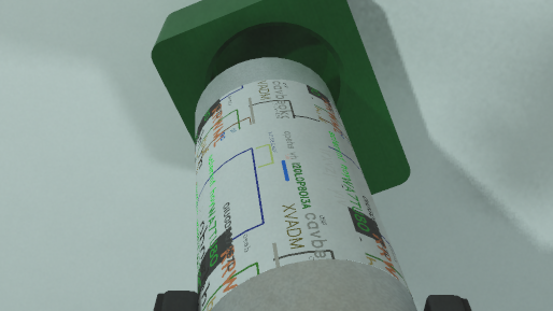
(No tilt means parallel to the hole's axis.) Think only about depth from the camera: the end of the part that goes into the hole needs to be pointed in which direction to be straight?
Away from the camera
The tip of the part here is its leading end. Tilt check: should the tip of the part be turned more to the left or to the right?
right
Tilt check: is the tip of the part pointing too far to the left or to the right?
left
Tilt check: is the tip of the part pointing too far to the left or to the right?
left
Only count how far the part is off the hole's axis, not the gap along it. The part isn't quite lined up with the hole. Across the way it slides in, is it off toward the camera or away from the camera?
away
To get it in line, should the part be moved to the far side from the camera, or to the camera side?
To the camera side, 1 mm.
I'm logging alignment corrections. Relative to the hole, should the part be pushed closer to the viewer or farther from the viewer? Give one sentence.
It should be pushed closer to the viewer.
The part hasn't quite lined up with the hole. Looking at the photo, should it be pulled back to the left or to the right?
It should be pulled back to the right.
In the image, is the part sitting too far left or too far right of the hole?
Left
